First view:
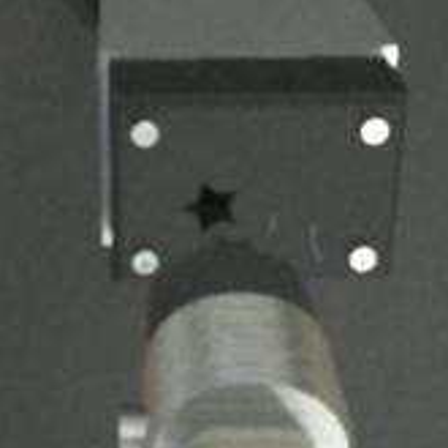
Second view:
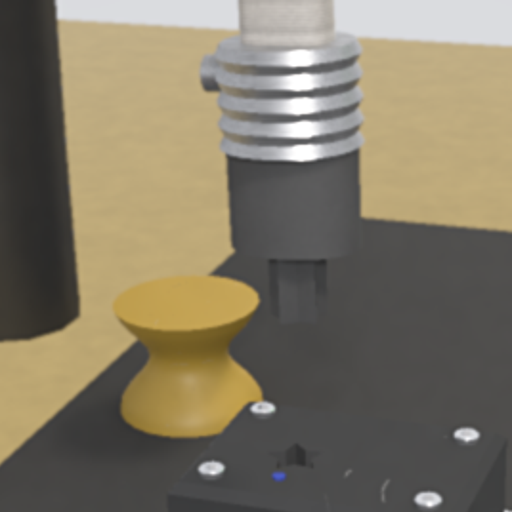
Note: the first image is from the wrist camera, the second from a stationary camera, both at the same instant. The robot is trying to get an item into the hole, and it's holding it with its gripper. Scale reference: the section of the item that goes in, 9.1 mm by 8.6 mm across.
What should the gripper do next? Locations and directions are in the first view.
Tilt the item's tail end 3.9° away from the camera, pivoting on its tip. Shift the item 5.3 mm away from the camera. Then slide it straight in.
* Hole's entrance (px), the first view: (211, 208)
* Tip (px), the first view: (222, 255)
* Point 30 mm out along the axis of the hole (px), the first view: (231, 321)
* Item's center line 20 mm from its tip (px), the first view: (233, 336)
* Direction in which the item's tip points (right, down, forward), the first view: [0.00, -0.34, 0.94]
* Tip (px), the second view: (299, 317)
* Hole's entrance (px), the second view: (295, 456)
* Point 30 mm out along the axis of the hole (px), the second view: (289, 282)
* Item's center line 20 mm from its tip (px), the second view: (293, 193)
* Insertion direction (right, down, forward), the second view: [0.03, 0.89, 0.46]
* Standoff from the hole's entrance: 22.1 mm
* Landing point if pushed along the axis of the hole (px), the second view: (302, 442)
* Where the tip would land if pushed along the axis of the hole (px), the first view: (209, 178)
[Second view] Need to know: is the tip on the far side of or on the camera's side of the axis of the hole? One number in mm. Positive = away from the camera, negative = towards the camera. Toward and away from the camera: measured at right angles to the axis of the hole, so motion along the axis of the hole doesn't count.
5.1
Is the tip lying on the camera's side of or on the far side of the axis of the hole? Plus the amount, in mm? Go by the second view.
5.1 mm to the far side
